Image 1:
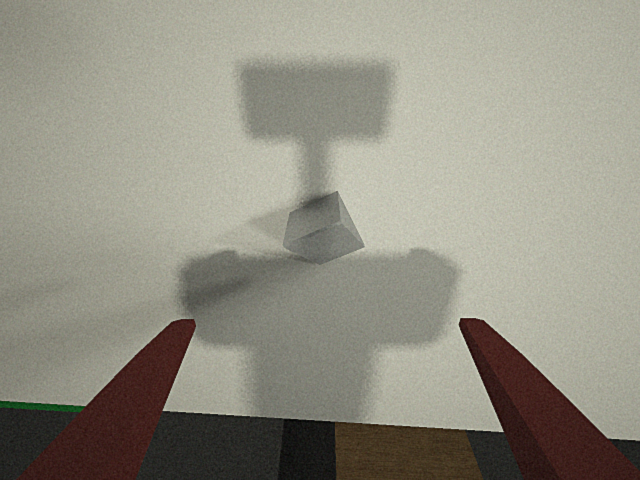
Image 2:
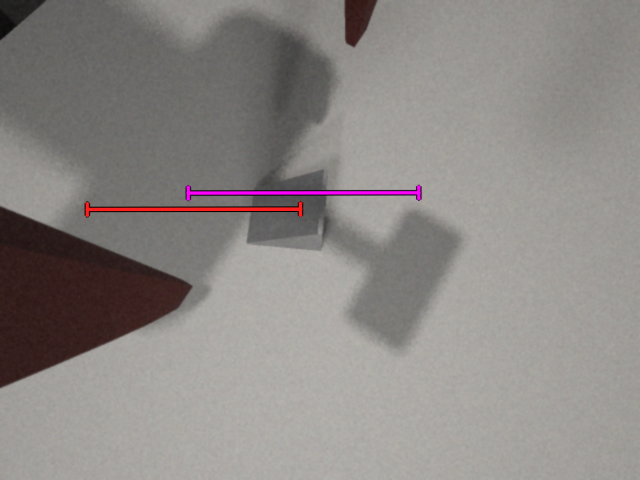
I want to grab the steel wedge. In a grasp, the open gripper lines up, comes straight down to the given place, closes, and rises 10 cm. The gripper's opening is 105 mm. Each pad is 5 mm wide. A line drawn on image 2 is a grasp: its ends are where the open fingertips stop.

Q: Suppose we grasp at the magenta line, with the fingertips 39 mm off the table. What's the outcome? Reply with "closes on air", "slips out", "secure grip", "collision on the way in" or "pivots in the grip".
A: closes on air
